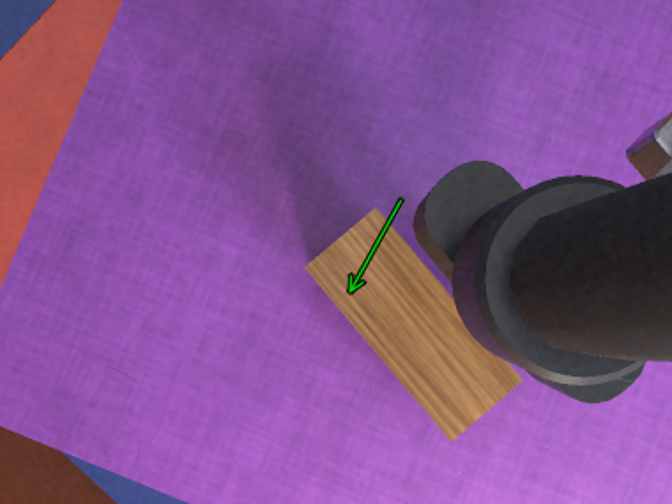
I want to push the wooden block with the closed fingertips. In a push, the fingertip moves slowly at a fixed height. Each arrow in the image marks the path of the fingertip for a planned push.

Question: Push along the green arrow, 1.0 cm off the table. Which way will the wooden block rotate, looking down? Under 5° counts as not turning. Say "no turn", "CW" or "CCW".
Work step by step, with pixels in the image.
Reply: The push goes from (401, 200) to (350, 291).
In the image, it goes mostly down.
The center of mass is at (408, 321).
The push's line passes left of the center of mass.
Pushing down, left of the center of mass, turns it counterclockwise.
Answer: CCW
